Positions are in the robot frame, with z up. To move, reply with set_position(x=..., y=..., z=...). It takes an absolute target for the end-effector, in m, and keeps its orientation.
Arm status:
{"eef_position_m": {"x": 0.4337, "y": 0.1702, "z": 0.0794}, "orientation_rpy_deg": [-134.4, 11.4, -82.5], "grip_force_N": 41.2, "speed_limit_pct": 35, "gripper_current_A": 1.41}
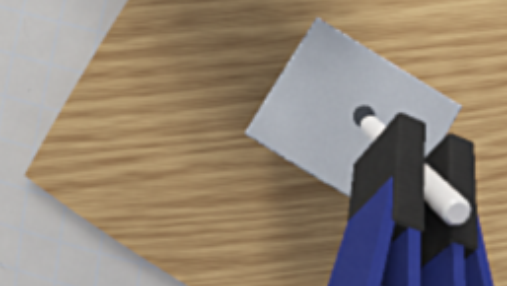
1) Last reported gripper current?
1.41 A
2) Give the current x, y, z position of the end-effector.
{"x": 0.4337, "y": 0.1702, "z": 0.0794}
